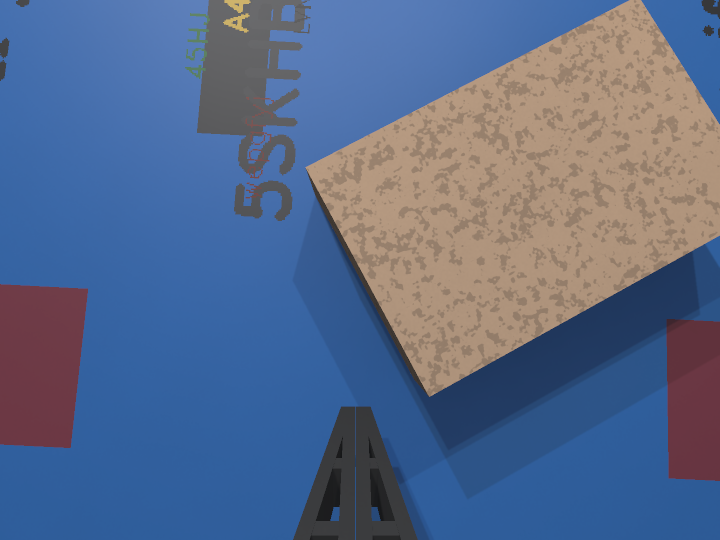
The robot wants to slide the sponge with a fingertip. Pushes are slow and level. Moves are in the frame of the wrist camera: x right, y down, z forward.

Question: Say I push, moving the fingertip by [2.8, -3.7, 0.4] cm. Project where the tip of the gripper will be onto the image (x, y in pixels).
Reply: [451, 287]

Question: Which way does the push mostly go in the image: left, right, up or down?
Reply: up

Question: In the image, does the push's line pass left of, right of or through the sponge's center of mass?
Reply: Through it

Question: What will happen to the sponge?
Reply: It slides along with almost no turn.
